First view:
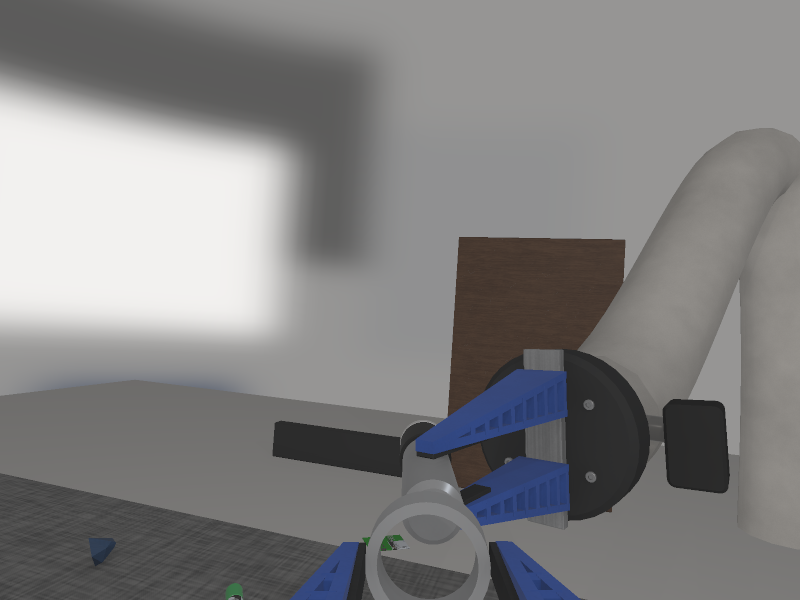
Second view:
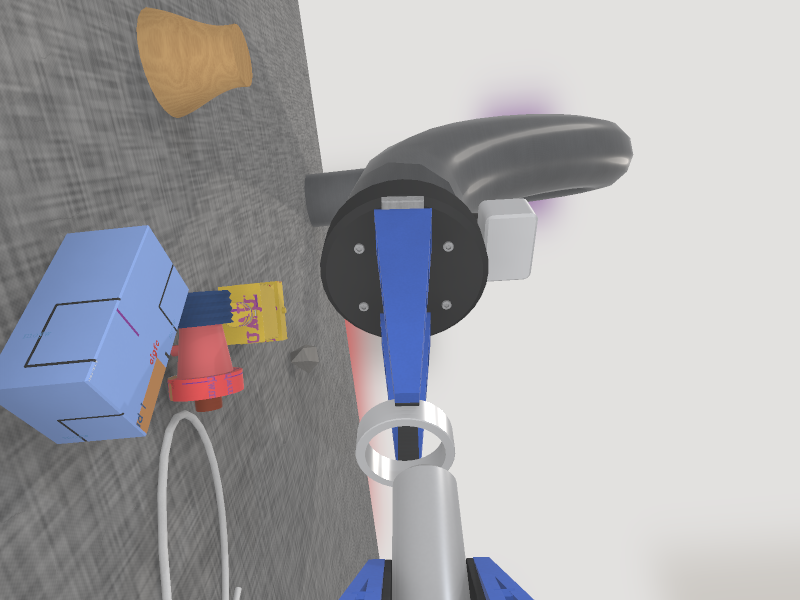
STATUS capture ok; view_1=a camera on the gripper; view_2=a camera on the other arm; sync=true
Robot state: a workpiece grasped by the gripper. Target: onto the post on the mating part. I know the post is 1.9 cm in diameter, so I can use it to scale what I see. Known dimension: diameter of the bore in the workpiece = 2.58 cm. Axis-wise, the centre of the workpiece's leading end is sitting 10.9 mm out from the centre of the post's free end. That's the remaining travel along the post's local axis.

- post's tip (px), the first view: (433, 514)
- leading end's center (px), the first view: (427, 550)
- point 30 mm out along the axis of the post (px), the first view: (440, 561)
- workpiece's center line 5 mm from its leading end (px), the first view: (427, 558)
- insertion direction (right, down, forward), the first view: [0.01, 0.05, 1.00]
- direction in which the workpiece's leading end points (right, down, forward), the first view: [0.07, 0.05, 1.00]
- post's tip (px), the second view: (424, 480)
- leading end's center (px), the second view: (405, 455)
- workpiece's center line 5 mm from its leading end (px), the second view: (405, 443)
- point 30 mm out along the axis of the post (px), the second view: (420, 406)
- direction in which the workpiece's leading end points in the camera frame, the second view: [0.01, 0.51, -0.86]
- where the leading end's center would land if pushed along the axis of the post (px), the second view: (406, 485)
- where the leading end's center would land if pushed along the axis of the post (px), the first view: (426, 533)

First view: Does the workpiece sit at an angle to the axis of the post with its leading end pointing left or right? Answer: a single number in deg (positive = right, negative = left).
3.1

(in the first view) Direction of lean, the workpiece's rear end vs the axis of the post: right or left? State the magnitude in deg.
left, 3.1°

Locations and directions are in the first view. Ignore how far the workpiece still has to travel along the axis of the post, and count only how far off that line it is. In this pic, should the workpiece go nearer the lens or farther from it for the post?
Nearer

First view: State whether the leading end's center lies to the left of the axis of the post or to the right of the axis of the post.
left

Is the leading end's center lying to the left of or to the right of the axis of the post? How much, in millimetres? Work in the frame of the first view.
left, 2.7 mm

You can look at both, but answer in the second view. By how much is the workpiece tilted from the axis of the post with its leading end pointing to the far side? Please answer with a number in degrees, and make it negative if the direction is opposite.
-3.1

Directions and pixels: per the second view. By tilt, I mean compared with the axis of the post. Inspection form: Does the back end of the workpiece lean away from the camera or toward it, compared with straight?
The back end leans 3.1° away from the camera.
